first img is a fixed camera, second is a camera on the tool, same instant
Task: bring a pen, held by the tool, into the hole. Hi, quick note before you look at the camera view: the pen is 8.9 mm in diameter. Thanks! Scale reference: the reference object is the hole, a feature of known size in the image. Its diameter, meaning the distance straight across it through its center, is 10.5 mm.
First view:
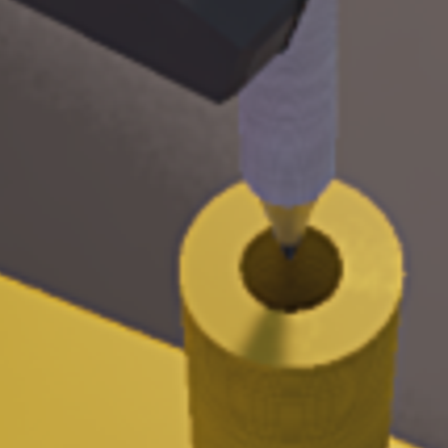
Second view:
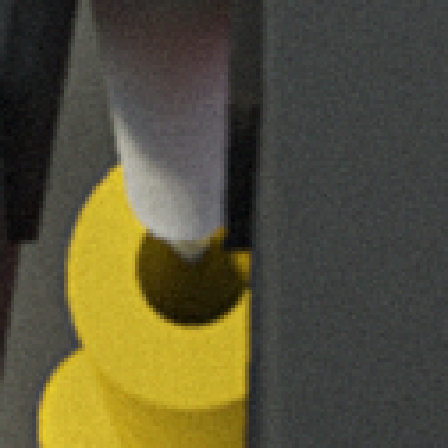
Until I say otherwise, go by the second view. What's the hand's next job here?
It's lined up and straight, so guide it straight in.
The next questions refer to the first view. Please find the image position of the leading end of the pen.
[289, 255]
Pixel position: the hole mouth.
[291, 267]
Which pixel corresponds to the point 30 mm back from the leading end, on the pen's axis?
[287, 90]
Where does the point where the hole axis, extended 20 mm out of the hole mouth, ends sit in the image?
[292, 161]
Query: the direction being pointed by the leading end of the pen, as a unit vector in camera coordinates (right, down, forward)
[0.01, 0.56, 0.83]
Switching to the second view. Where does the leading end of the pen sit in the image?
[193, 258]
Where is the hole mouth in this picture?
[194, 263]
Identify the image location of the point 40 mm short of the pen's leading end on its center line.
[168, 41]
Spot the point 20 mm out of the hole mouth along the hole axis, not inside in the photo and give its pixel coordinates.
[181, 172]
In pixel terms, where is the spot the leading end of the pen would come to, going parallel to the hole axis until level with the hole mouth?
[194, 266]
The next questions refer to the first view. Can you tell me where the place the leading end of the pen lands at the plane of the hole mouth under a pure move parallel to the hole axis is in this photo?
[289, 265]
